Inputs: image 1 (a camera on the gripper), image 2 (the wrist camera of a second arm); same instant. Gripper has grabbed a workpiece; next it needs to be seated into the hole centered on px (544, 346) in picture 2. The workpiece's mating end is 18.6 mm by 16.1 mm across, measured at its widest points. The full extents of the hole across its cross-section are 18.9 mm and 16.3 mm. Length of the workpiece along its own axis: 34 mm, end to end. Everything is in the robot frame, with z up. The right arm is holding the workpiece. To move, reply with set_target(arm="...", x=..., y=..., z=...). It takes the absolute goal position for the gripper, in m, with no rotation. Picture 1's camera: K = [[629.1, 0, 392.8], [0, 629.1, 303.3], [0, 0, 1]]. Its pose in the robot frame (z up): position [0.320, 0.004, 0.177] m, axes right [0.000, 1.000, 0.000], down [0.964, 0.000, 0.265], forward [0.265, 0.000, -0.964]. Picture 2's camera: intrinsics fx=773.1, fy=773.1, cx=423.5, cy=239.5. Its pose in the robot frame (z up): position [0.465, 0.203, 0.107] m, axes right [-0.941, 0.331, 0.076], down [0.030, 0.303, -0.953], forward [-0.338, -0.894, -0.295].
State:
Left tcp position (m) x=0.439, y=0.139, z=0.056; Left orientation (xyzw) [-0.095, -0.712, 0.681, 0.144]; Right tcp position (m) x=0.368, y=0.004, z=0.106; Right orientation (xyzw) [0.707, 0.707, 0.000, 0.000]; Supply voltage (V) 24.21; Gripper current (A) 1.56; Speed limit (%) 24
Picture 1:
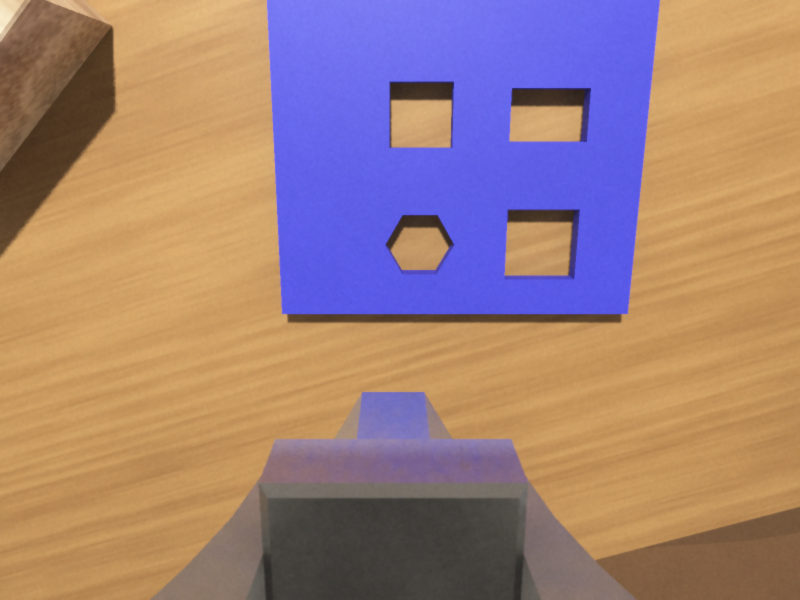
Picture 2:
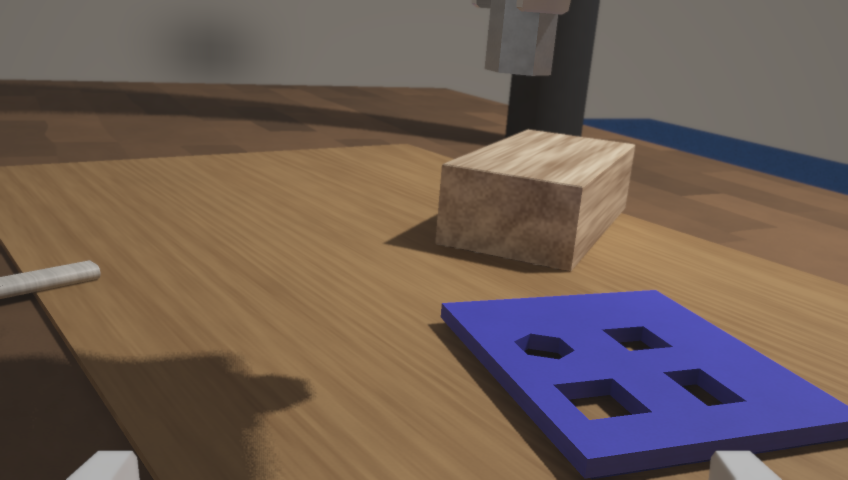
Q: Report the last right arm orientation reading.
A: [0.707, 0.707, 0.000, 0.000]

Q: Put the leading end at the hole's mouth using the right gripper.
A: set_target(arm="right", x=0.352, y=0.011, z=0.024)

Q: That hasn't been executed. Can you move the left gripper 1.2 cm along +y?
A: set_target(arm="left", x=0.439, y=0.151, z=0.056)
